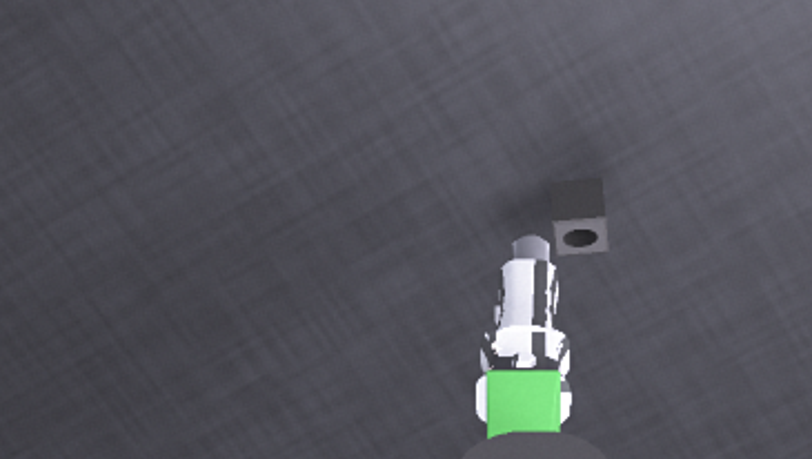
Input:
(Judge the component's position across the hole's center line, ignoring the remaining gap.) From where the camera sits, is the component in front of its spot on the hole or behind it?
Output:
in front

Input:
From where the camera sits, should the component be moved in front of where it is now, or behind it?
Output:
behind

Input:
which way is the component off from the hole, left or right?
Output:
left
